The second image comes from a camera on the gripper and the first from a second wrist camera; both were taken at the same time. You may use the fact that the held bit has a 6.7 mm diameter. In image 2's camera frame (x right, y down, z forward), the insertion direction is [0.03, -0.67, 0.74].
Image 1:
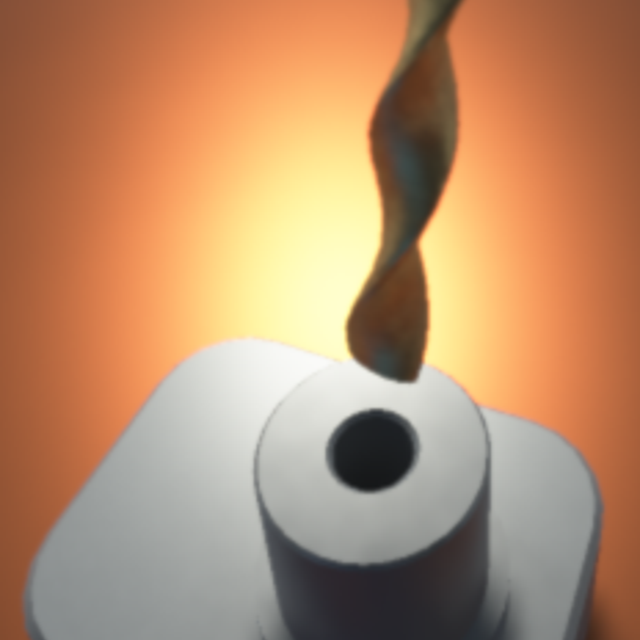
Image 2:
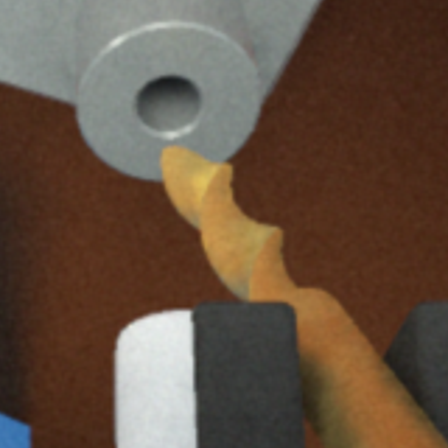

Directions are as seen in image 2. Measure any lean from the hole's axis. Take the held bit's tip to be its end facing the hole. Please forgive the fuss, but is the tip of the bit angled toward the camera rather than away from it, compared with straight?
No

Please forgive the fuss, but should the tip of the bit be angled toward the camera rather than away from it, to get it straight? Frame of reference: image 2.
Yes
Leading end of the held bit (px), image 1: (382, 363)
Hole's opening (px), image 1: (373, 449)
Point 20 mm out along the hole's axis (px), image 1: (358, 286)
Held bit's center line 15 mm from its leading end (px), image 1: (405, 194)
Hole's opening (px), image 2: (168, 107)
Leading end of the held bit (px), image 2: (188, 165)
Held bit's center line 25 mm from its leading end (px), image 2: (254, 260)
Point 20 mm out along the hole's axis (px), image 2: (181, 215)
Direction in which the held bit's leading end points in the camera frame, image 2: [-0.10, -0.46, 0.88]
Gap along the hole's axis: 11.3 mm
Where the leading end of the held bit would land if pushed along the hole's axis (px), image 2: (181, 107)
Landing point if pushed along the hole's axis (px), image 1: (388, 449)
